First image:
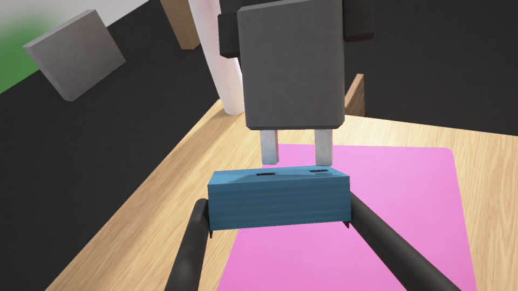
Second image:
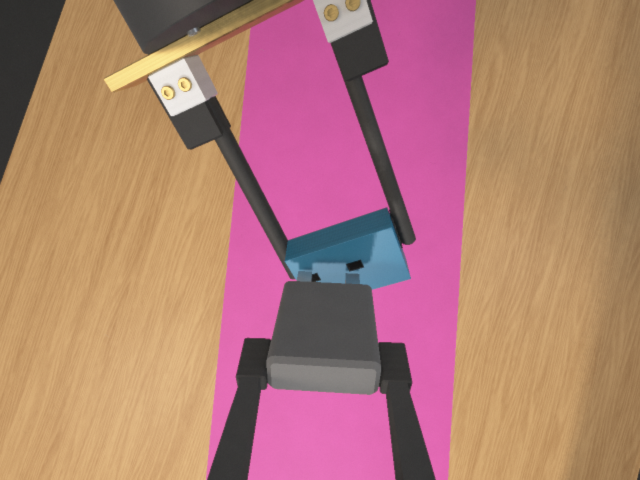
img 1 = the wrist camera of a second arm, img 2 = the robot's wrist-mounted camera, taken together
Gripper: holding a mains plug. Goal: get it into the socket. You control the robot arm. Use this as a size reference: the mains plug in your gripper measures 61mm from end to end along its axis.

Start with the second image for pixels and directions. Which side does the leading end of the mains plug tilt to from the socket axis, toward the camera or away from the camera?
Away

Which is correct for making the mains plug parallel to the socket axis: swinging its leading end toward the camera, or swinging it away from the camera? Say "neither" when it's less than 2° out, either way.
Toward

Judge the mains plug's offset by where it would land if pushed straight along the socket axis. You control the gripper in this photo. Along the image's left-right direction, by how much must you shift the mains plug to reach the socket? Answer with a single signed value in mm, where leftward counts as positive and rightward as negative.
-2.2 mm

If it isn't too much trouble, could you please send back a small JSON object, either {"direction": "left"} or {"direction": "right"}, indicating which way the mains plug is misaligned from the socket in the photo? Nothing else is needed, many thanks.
{"direction": "left"}

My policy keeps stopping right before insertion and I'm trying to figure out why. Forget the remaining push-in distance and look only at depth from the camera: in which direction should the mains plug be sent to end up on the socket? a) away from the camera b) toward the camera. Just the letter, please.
a

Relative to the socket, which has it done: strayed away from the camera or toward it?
toward

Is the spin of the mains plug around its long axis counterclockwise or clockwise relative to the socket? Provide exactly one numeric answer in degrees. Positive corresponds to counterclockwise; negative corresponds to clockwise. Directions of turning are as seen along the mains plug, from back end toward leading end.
-24

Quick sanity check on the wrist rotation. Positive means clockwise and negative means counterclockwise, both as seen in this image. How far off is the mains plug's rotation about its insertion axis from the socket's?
24°

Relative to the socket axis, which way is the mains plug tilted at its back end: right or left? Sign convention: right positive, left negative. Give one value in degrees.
-1

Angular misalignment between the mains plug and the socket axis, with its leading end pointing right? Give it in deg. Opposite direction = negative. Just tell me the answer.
1

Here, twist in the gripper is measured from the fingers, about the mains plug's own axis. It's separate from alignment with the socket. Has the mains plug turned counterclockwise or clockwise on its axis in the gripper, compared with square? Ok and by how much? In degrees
0°
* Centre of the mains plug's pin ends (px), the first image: [296, 164]
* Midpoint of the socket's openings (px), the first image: [292, 172]
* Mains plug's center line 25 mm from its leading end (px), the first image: [293, 102]
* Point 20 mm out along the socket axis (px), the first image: [290, 123]
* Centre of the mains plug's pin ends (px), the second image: [328, 275]
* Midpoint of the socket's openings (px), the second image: [333, 272]
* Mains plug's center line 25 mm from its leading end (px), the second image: [326, 309]
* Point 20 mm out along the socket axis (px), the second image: [333, 302]
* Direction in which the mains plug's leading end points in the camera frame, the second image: [0.06, -0.47, 0.88]
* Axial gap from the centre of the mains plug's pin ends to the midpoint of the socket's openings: 3.4 mm
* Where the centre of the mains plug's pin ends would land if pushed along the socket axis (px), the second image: [328, 270]
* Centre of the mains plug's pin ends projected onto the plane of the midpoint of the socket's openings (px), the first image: [297, 172]
